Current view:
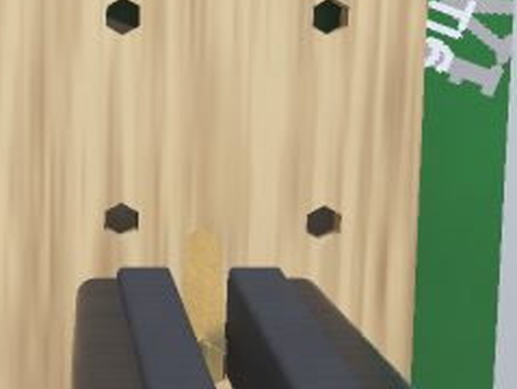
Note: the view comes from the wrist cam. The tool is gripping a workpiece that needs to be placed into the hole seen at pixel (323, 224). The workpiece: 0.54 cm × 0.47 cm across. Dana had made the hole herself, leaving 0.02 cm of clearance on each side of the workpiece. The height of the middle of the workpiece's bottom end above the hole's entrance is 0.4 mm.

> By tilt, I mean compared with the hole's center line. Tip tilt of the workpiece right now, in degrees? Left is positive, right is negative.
-6.8°
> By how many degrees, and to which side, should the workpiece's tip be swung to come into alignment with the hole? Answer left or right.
6.8 degrees, left
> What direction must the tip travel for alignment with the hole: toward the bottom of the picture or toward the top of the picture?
up
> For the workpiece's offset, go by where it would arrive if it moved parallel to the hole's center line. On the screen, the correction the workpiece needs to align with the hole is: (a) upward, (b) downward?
(a) upward
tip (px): x=202, y=245
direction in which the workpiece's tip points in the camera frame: [0.18, -0.12, 0.98]
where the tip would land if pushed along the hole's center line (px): x=201, y=244
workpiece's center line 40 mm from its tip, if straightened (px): x=246, y=334
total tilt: 6.8 degrees
